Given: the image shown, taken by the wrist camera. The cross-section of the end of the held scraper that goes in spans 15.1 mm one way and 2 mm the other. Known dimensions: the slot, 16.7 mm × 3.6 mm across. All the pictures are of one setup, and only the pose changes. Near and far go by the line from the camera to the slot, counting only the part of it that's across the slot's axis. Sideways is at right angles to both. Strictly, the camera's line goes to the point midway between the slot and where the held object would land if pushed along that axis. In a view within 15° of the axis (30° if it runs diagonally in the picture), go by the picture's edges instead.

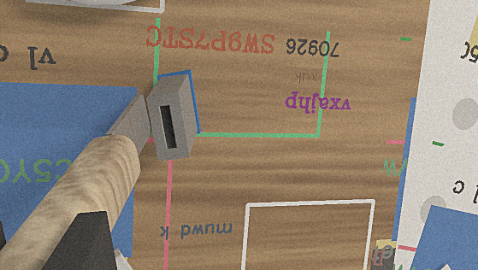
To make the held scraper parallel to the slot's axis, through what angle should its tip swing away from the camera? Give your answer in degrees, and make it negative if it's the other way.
0
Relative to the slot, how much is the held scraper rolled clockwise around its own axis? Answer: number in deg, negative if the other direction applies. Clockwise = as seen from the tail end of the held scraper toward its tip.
-2
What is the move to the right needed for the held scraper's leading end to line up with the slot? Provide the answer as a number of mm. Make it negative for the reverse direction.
10.1
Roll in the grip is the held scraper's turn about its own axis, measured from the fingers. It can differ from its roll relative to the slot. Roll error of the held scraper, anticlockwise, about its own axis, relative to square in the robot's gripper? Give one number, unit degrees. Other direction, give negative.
4
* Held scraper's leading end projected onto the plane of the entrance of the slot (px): (147, 109)

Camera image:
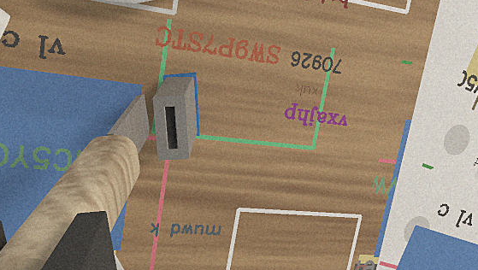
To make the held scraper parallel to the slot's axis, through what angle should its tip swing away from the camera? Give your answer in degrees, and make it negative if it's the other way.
0
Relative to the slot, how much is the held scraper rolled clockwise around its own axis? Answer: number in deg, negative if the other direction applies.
-4
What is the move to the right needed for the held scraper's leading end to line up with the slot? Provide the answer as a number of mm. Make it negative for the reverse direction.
11.3
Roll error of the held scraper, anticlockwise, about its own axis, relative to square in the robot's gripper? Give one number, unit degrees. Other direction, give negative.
0
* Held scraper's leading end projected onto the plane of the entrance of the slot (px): (148, 106)

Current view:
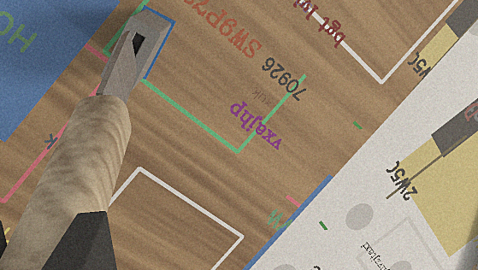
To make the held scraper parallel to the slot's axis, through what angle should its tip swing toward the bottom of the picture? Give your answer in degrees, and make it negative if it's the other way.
12
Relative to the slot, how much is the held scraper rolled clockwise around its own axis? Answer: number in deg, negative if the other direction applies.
-35
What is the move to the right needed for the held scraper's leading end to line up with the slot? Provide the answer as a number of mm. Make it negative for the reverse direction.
-1.9
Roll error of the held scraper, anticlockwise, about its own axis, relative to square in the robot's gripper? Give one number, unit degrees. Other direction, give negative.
0
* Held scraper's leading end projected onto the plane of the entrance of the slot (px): (134, 46)

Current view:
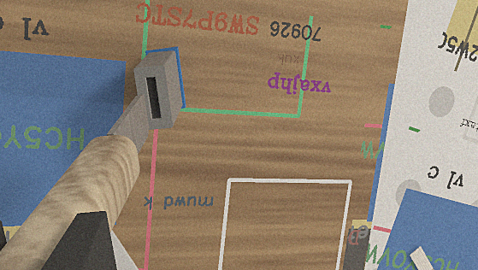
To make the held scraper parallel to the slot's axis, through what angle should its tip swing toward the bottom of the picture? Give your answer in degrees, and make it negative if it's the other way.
0
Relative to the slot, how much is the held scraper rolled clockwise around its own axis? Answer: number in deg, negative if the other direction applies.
0
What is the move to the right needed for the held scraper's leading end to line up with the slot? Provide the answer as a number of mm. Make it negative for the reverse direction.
0.0
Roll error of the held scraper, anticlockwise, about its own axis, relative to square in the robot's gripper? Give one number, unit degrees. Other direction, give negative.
0
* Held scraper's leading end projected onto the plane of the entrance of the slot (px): (153, 98)

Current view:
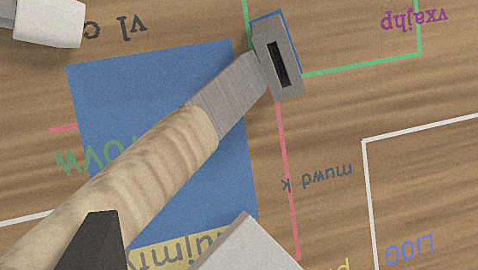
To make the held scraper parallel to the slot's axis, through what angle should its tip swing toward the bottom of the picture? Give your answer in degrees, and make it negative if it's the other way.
7
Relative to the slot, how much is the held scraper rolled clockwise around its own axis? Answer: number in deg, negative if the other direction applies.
-6
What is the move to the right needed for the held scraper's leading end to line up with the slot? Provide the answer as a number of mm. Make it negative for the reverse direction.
6.8
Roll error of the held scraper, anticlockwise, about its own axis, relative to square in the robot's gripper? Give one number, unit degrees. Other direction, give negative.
22
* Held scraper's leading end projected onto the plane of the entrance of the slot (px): (260, 65)

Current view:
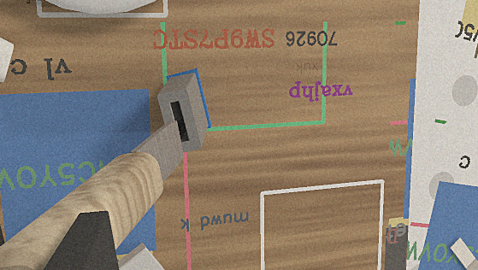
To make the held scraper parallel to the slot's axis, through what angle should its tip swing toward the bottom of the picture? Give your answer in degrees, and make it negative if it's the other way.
-4
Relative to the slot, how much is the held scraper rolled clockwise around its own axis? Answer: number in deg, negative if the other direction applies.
3
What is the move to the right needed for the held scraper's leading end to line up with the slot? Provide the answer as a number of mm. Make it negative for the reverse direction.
-2.2
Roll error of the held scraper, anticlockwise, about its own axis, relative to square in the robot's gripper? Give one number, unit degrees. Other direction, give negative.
4
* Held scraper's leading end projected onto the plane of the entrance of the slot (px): (185, 123)

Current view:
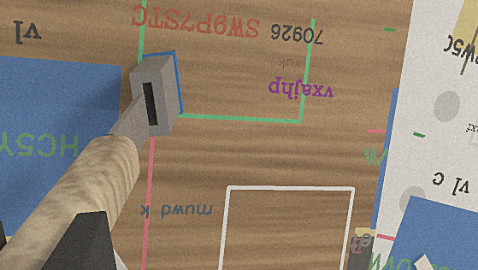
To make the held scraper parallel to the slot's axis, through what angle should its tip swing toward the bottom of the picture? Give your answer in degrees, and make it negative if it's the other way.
0
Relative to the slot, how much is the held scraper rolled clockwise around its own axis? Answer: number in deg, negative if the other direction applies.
0
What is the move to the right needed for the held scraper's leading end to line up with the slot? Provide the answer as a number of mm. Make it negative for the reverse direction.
0.0
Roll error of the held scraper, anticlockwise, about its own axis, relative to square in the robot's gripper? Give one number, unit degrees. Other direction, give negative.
0
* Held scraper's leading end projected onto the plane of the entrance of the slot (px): (149, 104)
